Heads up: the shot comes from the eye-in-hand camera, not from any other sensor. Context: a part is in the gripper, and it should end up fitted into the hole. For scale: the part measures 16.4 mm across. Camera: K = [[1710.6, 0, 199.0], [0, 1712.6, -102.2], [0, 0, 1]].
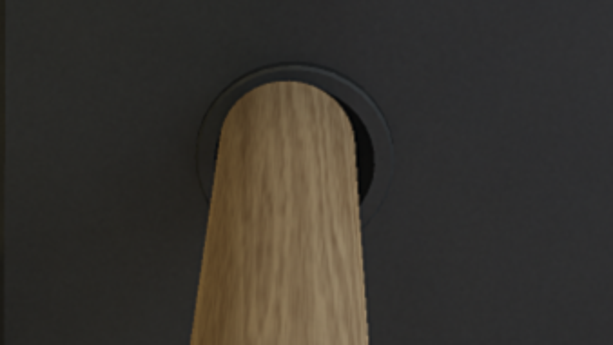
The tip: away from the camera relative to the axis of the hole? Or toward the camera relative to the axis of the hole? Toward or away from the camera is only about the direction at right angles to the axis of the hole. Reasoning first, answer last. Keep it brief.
Tip at (287, 139), hole at (294, 161)
Gap along the axis ≈ 0.2 mm
Pushed straight in, it lands at (287, 138)
Its miss has a component of 22.5 px toward the camera
Scale that way ≈ 7.62 px/mm
Offset = 22.5 / 7.62 = 3.0 mm
Final answer: toward
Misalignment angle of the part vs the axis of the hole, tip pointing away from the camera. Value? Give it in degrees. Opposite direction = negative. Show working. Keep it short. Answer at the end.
If it were straight, the part would be seen about 21° from end-on
It's seen about 20° from end-on
Its tail end leans 21 - 20 = 1° toward the camera, so its tip points away from the camera
Final answer: 1
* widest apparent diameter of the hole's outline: 160 px
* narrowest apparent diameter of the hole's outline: 150 px
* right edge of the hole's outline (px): (374, 164)
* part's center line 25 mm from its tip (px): (284, 220)
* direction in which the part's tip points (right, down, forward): [0.06, -0.22, 0.97]
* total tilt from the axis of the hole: 0°
